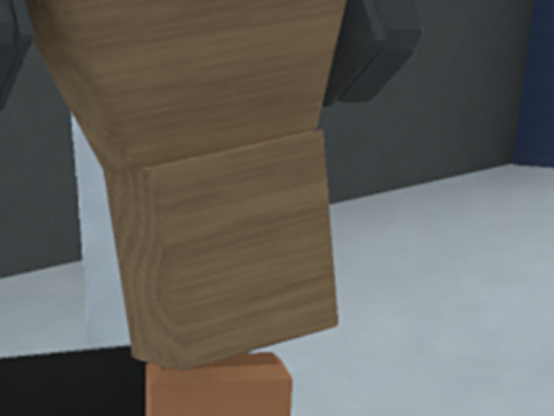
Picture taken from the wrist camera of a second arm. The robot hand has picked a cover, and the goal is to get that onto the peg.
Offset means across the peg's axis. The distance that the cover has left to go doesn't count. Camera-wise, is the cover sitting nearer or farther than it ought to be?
farther
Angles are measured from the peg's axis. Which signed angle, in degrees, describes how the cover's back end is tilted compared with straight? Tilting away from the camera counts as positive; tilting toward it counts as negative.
+3°
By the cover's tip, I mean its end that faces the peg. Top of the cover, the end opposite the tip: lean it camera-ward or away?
Camera-ward
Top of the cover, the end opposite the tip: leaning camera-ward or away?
Away
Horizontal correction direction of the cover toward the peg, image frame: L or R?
L
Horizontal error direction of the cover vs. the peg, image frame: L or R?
R
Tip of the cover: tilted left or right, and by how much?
Right by 8°
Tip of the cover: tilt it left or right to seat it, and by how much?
Left by 8°
